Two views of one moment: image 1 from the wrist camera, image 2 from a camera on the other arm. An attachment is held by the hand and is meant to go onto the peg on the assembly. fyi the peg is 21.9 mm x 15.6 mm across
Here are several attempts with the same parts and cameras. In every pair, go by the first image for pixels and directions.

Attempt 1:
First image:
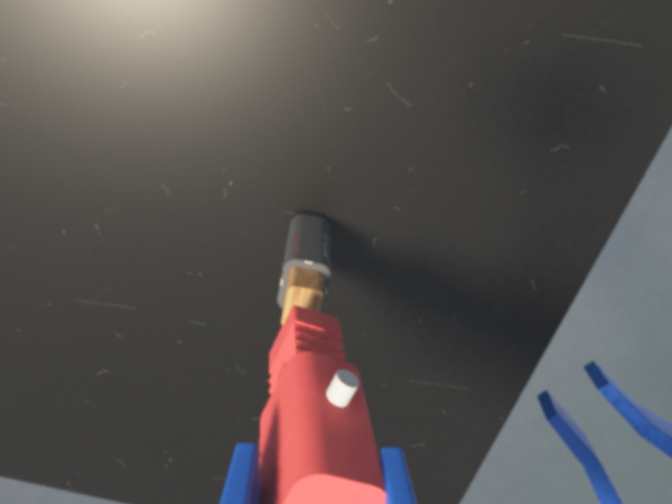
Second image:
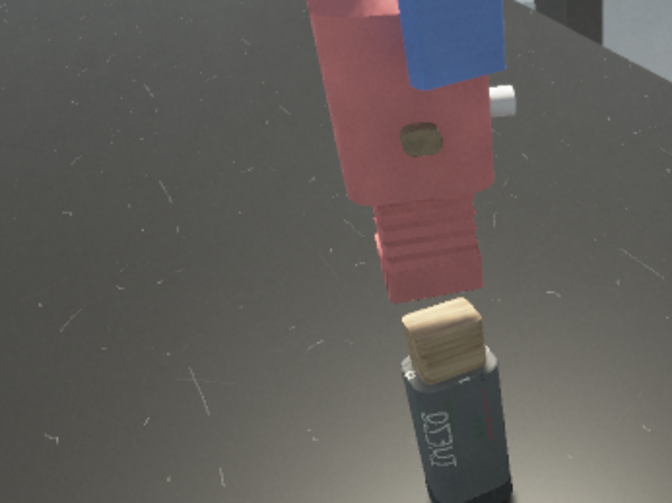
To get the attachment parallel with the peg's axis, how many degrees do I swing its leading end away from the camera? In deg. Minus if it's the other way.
1
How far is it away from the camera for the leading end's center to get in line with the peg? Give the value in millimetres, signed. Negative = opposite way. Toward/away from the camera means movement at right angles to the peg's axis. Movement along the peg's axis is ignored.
-1.7
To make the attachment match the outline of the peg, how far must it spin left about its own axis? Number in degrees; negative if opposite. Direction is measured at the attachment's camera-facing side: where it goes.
12
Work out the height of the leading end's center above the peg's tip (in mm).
16.9 mm

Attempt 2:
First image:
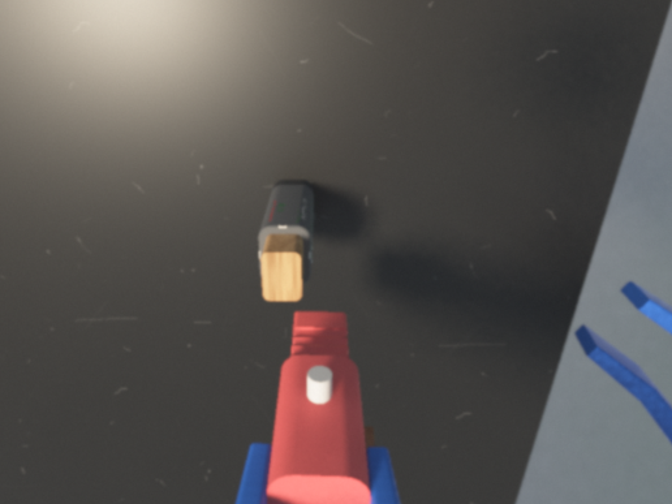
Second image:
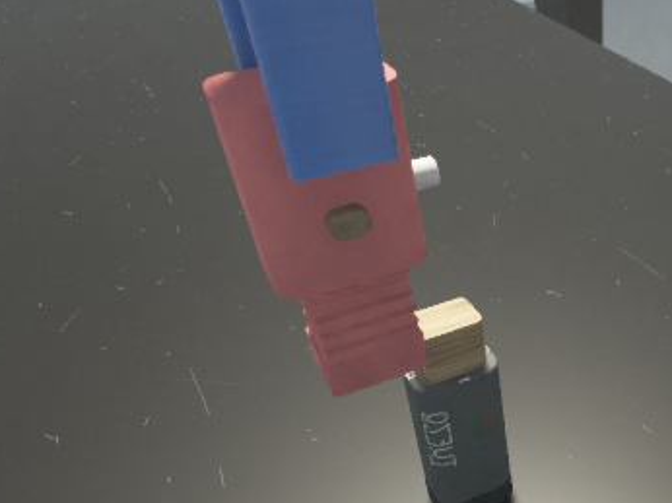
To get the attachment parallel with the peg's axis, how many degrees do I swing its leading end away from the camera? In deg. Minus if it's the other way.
0
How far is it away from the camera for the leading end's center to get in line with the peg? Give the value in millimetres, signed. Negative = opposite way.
-25.3
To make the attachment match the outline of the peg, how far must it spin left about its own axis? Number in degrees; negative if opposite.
1
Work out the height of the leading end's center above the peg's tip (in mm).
4.1 mm

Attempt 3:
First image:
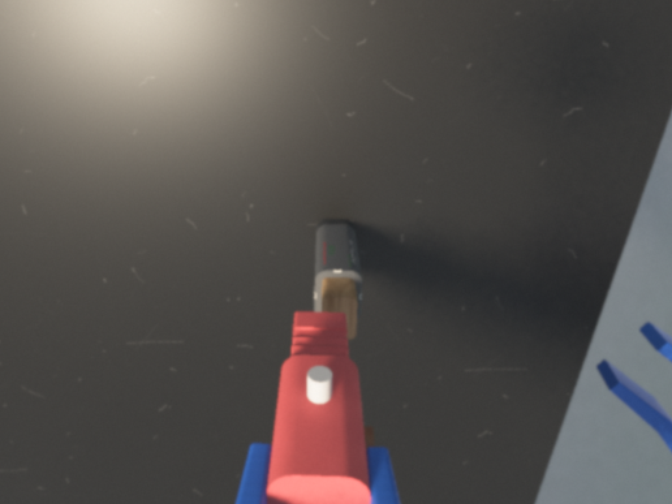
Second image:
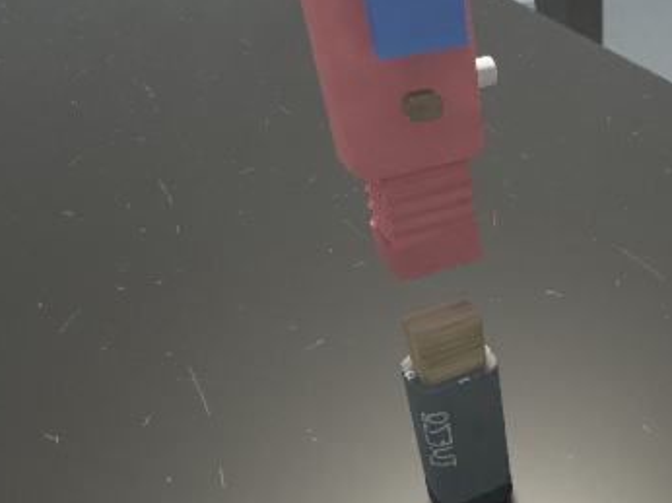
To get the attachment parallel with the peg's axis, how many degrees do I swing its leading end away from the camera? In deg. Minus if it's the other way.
0
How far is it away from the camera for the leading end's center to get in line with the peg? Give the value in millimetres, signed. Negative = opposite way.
2.4
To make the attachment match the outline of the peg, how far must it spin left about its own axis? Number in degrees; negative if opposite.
0
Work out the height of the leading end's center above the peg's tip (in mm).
17.7 mm

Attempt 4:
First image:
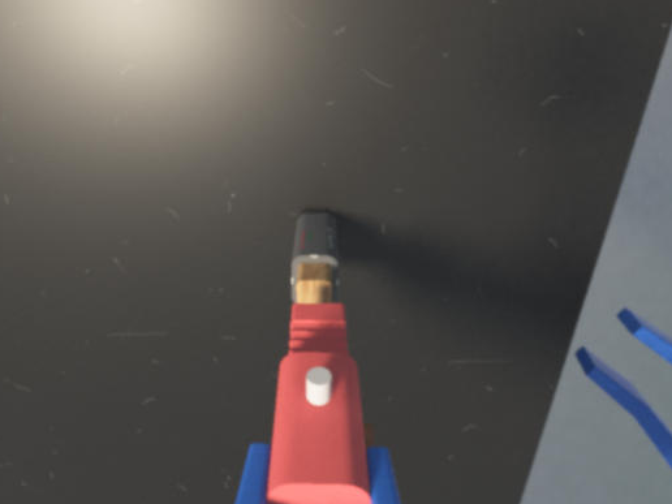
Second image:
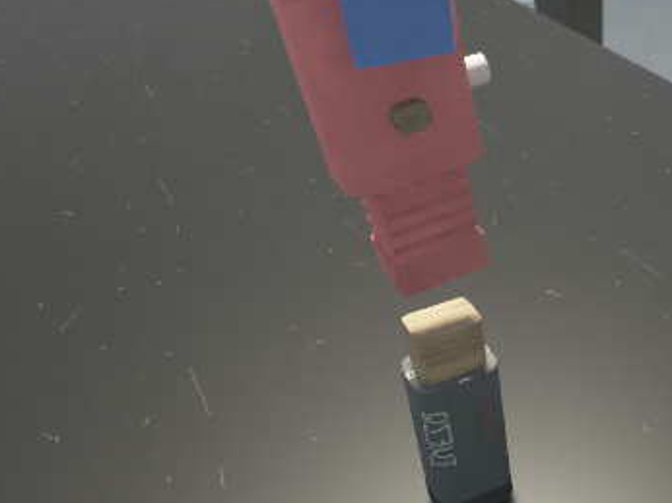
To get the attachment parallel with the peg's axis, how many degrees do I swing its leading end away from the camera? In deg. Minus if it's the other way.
5
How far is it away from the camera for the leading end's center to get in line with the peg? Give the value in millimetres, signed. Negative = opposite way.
-0.1
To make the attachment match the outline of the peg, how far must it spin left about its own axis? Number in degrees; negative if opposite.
0
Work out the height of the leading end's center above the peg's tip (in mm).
20.2 mm

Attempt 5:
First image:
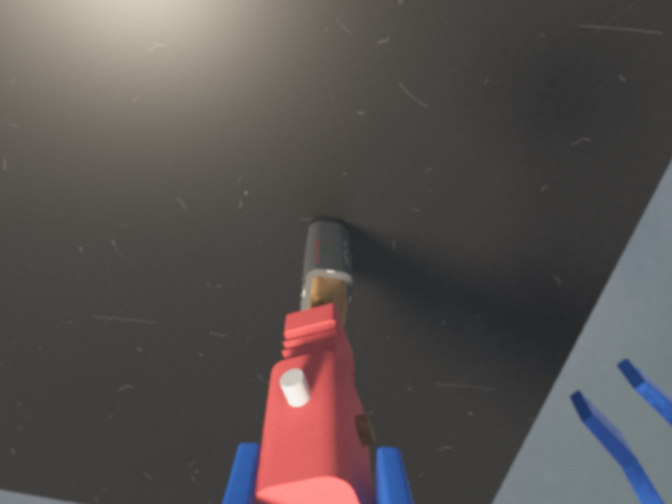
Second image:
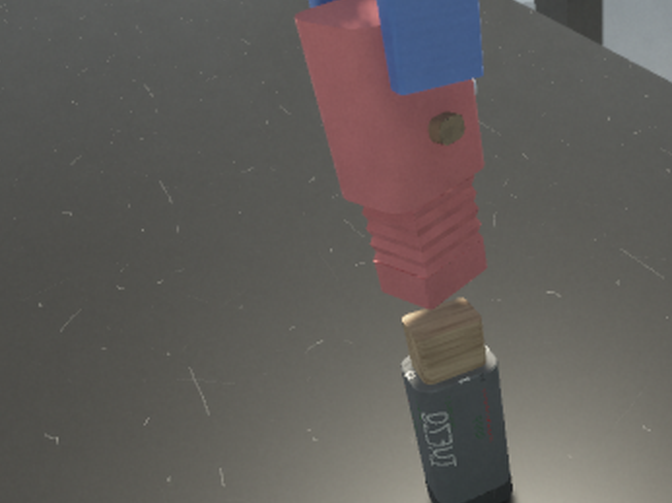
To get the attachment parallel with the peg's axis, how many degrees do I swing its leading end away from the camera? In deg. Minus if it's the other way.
2
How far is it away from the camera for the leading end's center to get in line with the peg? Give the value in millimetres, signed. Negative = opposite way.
1.5
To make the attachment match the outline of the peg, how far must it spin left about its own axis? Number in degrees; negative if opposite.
-26
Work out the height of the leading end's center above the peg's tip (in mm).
12.3 mm

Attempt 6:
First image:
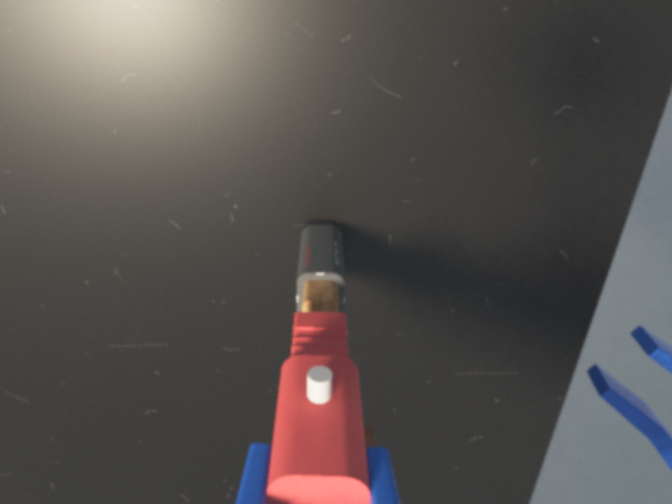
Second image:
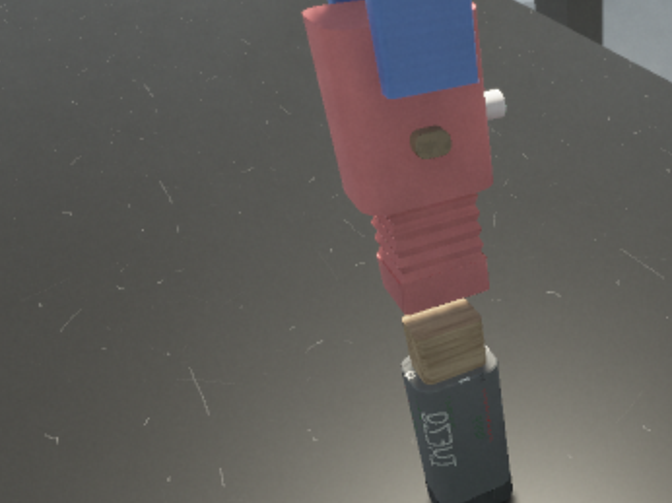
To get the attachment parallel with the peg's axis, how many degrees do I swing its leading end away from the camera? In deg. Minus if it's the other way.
0
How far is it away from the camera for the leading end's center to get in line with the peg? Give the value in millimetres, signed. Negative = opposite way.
0.0
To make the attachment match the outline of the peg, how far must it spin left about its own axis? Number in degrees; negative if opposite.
0
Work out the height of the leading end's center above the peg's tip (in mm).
11.5 mm
